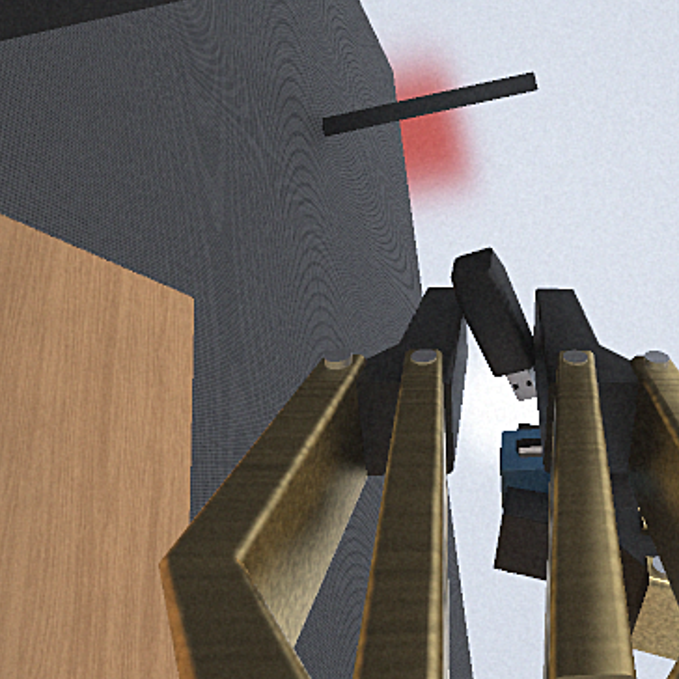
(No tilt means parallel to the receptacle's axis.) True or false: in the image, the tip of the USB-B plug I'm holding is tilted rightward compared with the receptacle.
True
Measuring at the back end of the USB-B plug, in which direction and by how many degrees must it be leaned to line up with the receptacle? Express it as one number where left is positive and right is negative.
-16.9°
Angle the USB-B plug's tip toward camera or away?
toward
